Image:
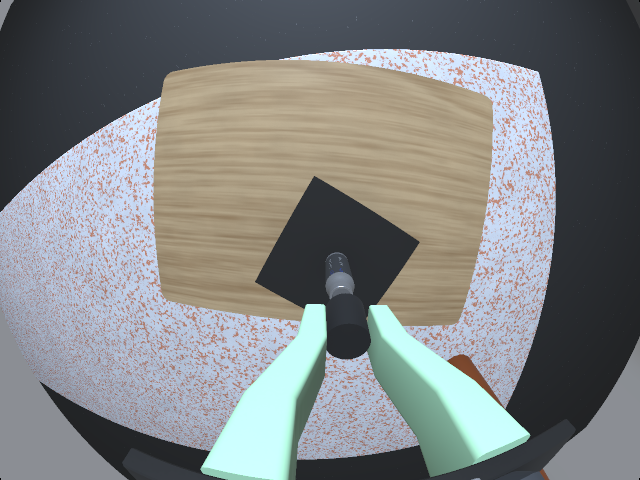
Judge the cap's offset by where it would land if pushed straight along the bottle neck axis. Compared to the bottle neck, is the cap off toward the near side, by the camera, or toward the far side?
Toward the near side, 5 mm.

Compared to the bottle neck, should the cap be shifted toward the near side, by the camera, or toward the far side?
Toward the far side, 5 mm.
